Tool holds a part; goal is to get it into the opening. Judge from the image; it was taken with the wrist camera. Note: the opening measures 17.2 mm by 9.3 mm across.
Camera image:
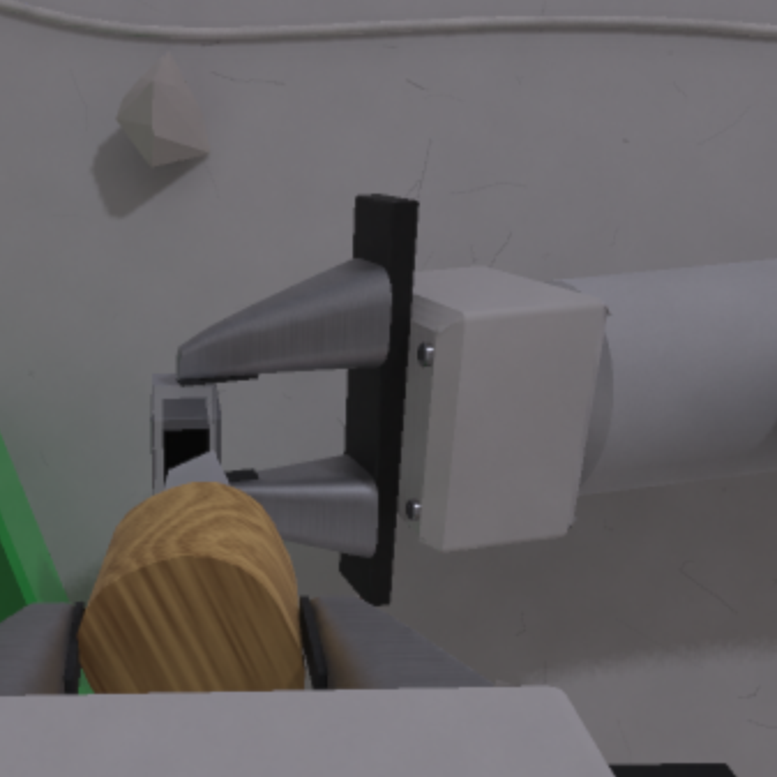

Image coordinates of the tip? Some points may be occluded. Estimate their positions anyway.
(211, 495)
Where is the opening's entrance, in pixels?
(186, 470)
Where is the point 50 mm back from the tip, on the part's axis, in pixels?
(196, 616)
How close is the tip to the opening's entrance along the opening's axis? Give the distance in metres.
0.0184 m
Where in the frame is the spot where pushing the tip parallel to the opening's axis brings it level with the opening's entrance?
(207, 462)
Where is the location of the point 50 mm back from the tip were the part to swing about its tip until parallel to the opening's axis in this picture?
(226, 627)
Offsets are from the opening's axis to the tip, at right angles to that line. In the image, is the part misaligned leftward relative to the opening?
No
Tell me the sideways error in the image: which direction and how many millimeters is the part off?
Right, 4.2 mm
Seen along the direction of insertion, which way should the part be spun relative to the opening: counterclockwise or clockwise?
It should be spun clockwise.
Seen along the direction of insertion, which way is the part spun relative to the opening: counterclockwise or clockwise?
It's spun counterclockwise.
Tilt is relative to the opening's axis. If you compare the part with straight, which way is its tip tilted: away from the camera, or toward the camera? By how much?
Away from the camera, 2 degrees
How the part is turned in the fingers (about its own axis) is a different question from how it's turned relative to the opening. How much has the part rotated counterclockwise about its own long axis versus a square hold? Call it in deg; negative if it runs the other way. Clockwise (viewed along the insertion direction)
25
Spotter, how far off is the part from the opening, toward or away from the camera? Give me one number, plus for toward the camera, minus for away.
+1.3 mm
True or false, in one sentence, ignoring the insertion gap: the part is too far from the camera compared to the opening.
False, it is not too far from the camera.
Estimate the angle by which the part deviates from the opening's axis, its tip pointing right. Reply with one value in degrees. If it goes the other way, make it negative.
5
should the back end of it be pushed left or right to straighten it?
right
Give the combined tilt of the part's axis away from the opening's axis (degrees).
5°
